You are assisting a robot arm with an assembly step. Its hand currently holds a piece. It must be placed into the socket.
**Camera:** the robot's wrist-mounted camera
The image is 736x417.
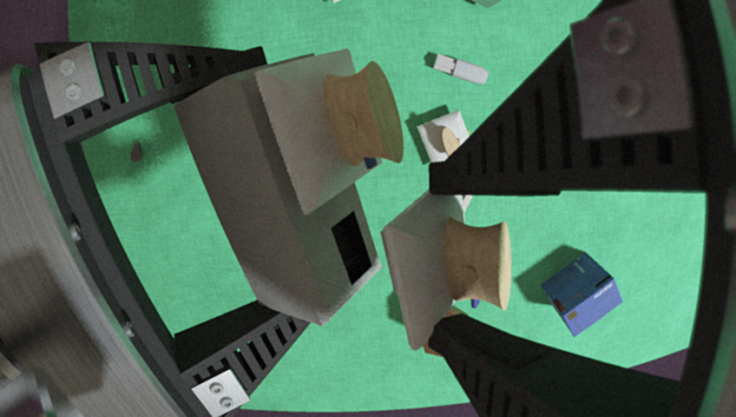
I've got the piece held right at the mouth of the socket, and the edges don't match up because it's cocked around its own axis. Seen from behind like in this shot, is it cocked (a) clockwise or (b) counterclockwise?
a
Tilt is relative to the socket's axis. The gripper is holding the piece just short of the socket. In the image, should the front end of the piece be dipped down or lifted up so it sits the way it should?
down
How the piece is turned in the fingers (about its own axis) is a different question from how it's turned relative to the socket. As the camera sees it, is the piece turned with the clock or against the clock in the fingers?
against
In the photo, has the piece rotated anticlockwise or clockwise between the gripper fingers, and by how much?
It has rotated 22° anticlockwise between the fingers.
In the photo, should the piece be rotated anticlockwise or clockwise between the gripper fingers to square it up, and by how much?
It should be rotated 22° clockwise between the fingers.
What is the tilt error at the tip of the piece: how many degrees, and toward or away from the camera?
2° toward the camera
